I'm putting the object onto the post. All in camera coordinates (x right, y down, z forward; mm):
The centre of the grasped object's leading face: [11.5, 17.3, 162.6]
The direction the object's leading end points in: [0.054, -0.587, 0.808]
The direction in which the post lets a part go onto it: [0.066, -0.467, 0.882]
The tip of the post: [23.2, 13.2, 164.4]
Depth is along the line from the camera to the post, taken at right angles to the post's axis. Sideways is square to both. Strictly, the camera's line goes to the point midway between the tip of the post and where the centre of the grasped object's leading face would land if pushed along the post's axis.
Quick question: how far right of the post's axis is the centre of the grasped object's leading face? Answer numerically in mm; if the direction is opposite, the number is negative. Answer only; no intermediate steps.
-11.6
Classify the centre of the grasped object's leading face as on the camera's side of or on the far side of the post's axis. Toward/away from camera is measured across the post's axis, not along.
far side
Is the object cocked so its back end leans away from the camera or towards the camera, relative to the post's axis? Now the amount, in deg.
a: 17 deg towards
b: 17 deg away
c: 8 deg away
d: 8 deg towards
c
